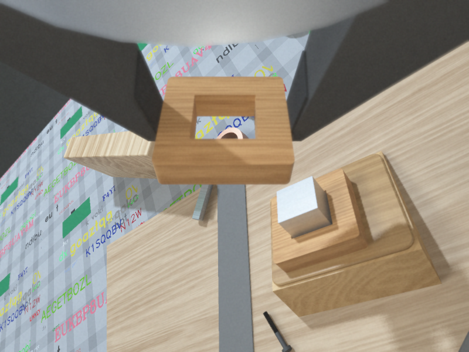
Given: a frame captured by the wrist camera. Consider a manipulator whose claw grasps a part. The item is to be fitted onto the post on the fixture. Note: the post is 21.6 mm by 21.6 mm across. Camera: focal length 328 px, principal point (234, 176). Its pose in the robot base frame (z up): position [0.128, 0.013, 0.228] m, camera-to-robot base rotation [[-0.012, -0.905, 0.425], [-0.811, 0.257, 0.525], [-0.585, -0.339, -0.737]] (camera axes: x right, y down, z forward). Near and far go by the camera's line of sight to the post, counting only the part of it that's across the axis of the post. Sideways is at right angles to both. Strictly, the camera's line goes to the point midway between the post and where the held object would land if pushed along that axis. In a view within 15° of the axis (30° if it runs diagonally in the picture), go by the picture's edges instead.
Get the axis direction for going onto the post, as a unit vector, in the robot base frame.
[-0.32, -0.05, -0.94]
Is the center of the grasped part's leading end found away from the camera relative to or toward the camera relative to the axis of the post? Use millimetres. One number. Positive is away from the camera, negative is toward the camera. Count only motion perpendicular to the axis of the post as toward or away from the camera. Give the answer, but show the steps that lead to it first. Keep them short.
Leading end at (225, 136), post at (295, 199)
Gap along the axis ≈ 58.5 mm
Pushed straight on, it lands at (299, 217)
Its miss has a component of 16.2 px toward the camera
Scale that way ≈ 1.41 px/mm
Offset = 16.2 / 1.41 = 11.5 mm
Answer: -11.5
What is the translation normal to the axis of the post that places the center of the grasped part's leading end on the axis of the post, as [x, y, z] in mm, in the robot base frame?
[11.2, 3.0, -4.0]
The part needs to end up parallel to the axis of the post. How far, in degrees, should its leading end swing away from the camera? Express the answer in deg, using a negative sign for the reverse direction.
-27
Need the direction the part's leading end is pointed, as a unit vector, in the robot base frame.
[-0.21, 0.57, -0.79]
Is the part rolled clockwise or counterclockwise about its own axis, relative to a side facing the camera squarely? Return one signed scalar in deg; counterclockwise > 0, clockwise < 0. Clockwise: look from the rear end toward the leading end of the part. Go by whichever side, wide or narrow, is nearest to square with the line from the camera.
-2
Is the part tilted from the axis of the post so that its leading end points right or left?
left
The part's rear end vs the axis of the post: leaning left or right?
right
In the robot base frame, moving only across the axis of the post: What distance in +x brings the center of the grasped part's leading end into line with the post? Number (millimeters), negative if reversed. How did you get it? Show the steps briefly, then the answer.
Move right ≈ 4.5 mm, along [0.57, -0.81, -0.15]
Move away from the camera ≈ 11.4 mm, along [0.76, 0.58, -0.29]
x: 4.5 × 0.57 + 11.4 × 0.76 = 11.2 mm
Answer: 11.2
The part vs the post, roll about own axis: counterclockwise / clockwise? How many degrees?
0 degrees
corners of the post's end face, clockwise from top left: (276, 191), (312, 175), (317, 207), (278, 223)
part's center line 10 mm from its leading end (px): (224, 117)
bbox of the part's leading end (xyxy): [157, 98, 290, 185]
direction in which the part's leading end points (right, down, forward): [0.00, 0.61, 0.79]
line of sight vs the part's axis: 44 degrees
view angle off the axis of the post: 48 degrees
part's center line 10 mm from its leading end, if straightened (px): (208, 119)
